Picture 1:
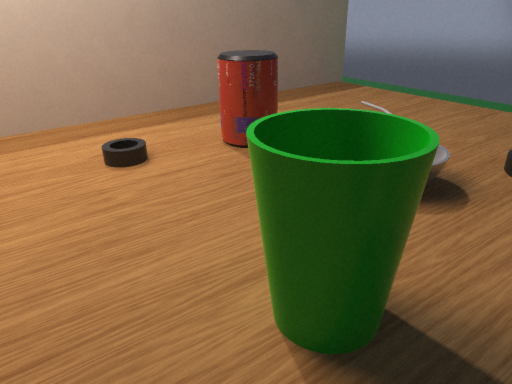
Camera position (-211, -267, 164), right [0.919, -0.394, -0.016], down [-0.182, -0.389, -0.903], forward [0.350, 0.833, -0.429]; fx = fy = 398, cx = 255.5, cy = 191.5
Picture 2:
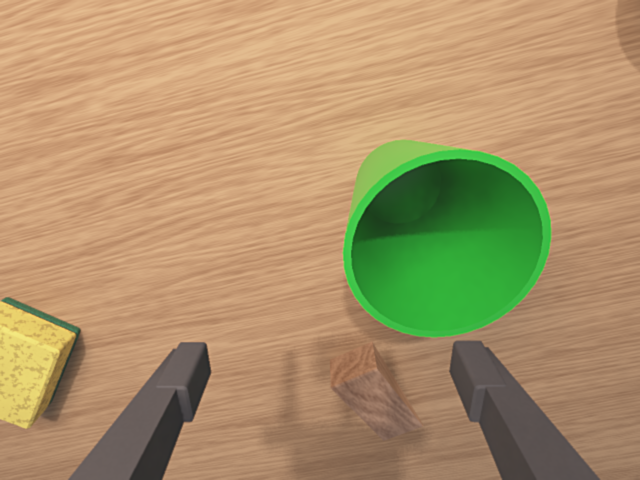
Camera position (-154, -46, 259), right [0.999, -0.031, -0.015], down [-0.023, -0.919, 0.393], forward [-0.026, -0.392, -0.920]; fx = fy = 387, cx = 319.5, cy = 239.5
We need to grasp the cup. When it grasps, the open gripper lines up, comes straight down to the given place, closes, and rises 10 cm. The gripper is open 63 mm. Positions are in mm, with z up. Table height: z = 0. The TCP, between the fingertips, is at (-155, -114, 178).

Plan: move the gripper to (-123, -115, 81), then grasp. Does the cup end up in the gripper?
Yes

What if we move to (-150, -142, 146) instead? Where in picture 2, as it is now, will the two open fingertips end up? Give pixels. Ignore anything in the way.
(257, 361) and (429, 360)

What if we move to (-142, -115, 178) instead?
(257, 360) and (498, 359)

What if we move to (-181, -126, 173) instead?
(129, 381) and (347, 380)

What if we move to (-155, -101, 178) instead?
(201, 316) and (455, 315)

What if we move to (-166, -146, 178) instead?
(186, 444) and (399, 444)

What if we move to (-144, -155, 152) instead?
(274, 398) and (447, 398)

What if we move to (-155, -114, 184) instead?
(203, 373) and (457, 373)

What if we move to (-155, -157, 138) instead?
(252, 377) and (410, 376)
